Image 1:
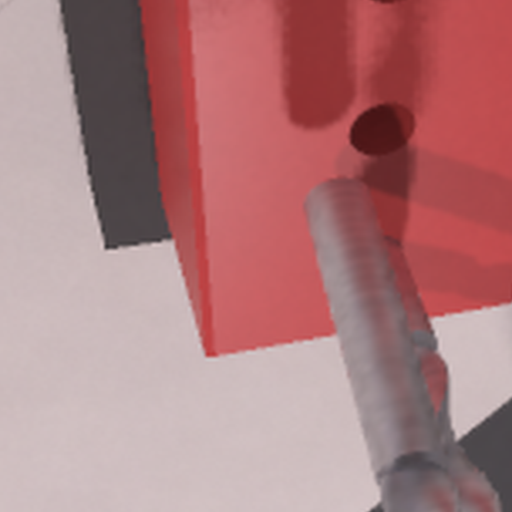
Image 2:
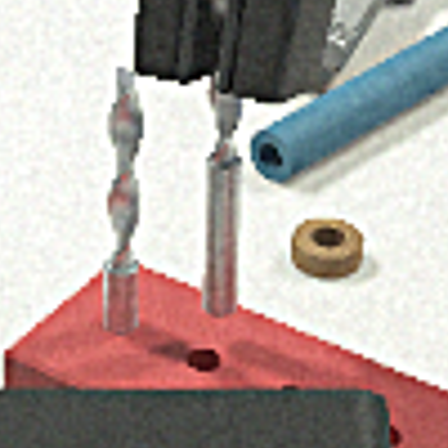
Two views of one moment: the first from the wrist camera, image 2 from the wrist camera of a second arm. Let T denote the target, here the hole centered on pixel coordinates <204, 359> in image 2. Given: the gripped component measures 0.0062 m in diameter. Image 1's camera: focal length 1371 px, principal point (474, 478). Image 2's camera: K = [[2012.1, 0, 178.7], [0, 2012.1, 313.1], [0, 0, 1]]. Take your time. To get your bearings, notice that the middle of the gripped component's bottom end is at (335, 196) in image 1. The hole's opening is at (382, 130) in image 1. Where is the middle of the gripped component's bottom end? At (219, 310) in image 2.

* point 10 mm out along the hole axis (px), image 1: (413, 207)
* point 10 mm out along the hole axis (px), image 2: (206, 312)
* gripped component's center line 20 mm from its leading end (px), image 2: (222, 208)
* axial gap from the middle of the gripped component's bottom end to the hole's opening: 6 mm
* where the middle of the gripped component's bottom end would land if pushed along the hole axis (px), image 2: (218, 339)
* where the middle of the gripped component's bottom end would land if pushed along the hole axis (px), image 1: (317, 147)
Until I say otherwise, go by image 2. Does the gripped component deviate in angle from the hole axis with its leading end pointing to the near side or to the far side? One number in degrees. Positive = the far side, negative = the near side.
-4
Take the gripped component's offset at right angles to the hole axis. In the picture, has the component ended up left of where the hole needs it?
No
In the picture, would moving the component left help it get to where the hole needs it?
Yes
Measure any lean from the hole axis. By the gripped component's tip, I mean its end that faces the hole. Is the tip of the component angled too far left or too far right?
Too far right
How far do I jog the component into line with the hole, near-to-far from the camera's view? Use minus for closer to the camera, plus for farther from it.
-6 mm
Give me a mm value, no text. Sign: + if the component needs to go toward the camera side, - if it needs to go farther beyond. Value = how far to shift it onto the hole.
6
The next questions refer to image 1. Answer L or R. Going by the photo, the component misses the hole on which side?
L
